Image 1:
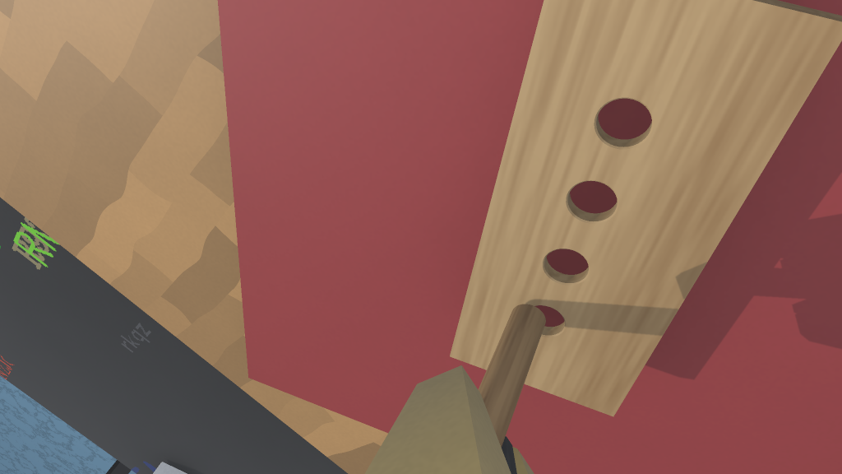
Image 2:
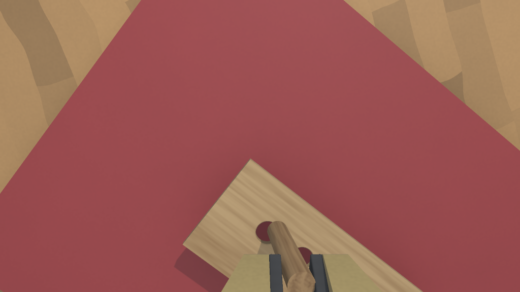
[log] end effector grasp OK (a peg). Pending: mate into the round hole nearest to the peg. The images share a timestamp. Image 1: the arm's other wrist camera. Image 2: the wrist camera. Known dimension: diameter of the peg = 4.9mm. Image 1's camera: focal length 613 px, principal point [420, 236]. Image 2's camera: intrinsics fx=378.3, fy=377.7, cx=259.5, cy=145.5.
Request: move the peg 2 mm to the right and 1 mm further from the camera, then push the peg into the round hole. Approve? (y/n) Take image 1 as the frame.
No. Swing the peg's rear end 3.4° to the right and 3.3° further from the camera, pivoting on its tip. Then make that move, and push it straight in.
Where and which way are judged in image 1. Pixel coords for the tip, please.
[528, 317]
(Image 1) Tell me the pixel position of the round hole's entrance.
[544, 321]
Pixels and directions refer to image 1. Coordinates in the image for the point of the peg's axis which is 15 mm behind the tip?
[498, 394]
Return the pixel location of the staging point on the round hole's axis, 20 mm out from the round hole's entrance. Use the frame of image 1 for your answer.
[513, 436]
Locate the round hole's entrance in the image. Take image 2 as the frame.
[267, 233]
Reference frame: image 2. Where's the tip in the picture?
[277, 230]
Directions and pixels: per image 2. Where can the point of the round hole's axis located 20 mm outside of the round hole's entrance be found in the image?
[271, 270]
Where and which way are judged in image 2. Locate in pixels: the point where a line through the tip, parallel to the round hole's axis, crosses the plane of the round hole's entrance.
[276, 228]
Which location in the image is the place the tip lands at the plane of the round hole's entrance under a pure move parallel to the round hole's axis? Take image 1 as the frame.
[530, 310]
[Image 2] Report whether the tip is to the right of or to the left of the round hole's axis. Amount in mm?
right, 2 mm
